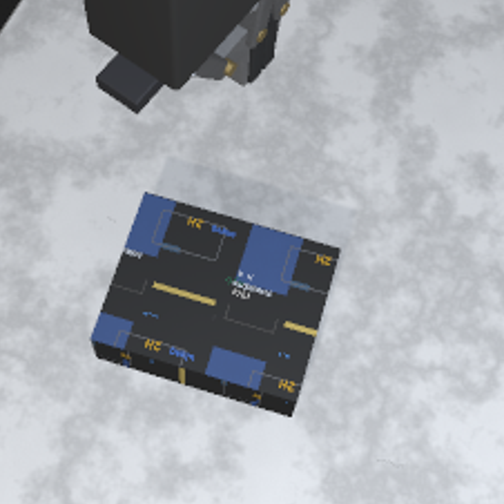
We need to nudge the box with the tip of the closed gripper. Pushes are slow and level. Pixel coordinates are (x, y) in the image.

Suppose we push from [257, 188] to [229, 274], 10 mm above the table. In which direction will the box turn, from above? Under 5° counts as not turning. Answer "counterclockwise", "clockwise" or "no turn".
no turn
